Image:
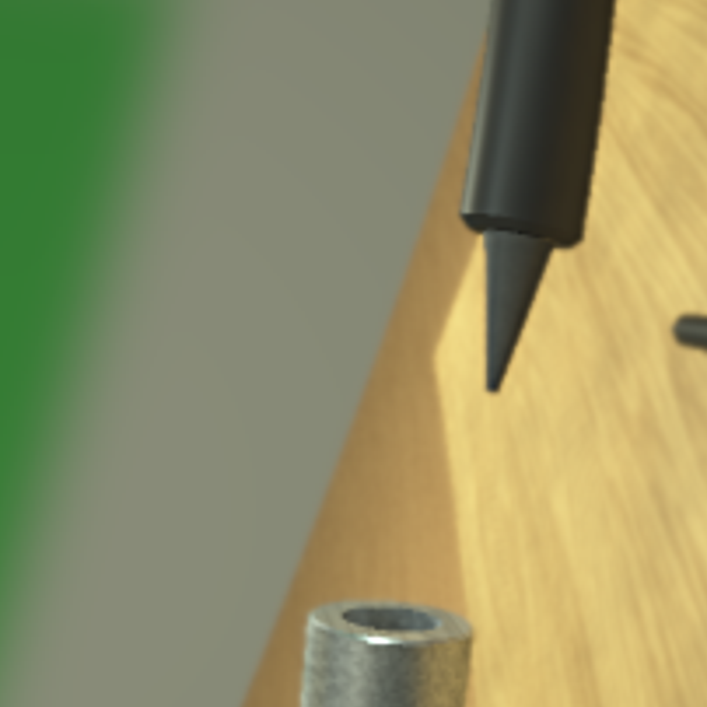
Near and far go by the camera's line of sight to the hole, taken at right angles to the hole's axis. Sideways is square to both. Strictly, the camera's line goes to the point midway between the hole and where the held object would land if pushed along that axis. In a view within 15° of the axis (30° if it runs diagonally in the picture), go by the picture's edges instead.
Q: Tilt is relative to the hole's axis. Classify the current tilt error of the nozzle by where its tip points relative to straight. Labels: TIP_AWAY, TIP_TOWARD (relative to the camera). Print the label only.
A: TIP_TOWARD
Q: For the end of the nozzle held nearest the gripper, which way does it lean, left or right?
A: right
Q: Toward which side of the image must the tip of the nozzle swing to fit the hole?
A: Right
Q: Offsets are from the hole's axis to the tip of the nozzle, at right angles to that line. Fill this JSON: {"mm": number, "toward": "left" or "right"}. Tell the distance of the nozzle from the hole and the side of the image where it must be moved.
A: {"mm": 8.1, "toward": "left"}
